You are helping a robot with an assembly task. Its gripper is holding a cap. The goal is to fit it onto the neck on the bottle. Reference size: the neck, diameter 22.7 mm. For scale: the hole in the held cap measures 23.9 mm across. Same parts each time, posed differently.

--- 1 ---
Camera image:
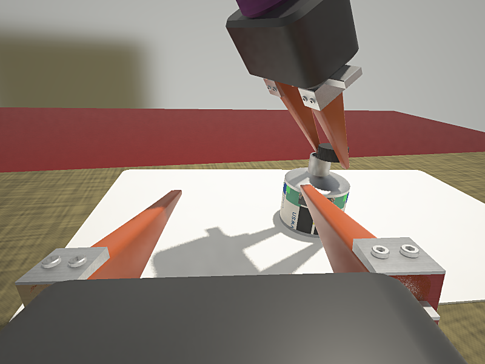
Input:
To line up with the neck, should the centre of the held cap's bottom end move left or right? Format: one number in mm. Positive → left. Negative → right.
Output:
11.0
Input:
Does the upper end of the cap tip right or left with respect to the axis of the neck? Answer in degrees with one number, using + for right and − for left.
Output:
-3
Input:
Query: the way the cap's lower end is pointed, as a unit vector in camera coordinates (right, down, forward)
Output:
[-0.02, 0.93, 0.35]

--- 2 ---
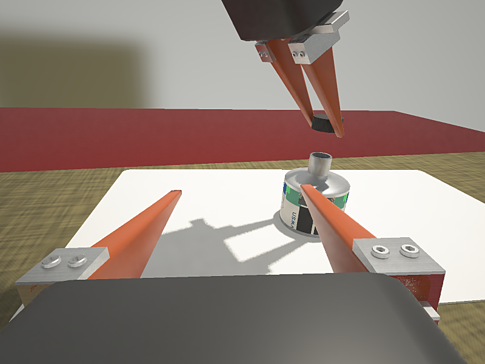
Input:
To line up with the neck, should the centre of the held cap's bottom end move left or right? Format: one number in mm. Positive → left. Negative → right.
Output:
0.0
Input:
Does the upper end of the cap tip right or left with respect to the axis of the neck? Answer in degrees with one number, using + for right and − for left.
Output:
0
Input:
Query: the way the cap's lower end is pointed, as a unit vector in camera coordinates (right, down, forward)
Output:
[-0.05, 0.91, 0.41]

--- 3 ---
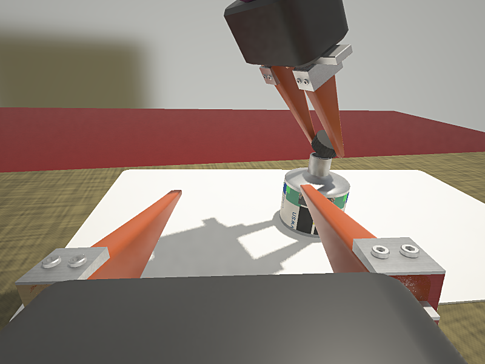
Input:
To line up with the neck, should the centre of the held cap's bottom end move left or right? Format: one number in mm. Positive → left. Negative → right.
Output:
1.7
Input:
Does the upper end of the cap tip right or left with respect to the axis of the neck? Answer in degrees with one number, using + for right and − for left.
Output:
19
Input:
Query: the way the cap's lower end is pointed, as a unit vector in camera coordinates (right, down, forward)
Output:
[-0.25, 0.63, 0.74]

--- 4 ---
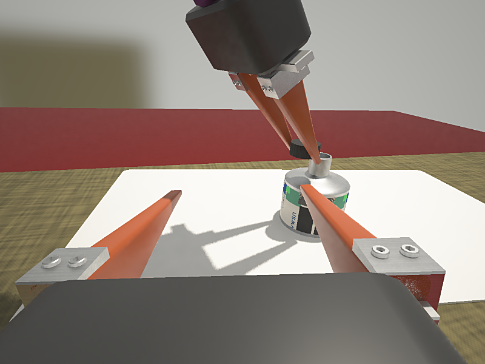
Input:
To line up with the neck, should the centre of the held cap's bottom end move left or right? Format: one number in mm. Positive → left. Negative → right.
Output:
-17.0
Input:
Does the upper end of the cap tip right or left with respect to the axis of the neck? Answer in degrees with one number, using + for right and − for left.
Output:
-1
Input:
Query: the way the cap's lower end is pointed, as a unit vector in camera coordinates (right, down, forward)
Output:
[-0.04, 0.92, 0.39]
